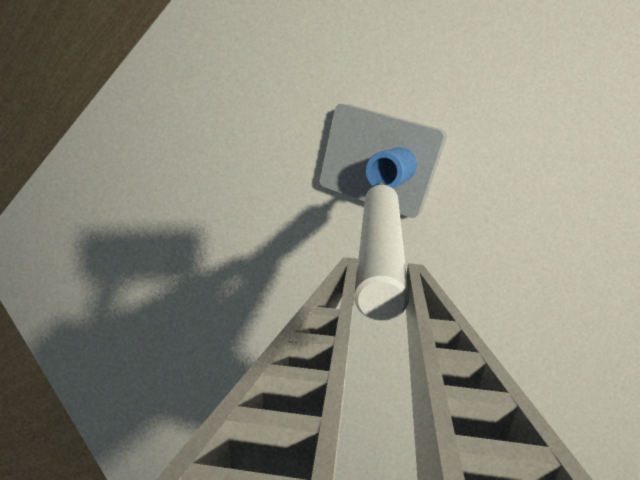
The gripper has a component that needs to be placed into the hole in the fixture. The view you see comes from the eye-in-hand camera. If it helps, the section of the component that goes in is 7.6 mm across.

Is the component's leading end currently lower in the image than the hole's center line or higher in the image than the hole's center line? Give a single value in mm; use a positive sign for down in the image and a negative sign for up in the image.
4
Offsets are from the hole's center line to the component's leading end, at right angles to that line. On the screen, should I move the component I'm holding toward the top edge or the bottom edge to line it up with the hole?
top
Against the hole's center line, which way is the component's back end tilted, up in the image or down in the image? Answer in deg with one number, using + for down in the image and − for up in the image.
15.9
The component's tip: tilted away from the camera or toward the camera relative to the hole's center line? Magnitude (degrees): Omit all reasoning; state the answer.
12.9° away
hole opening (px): [383, 171]
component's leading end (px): [381, 183]
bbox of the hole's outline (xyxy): [370, 157, 397, 185]
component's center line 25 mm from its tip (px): [381, 204]
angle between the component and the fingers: 0.0°
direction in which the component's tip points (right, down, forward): [0.12, -0.45, 0.89]
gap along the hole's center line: 1 mm
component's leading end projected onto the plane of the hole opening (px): [382, 183]
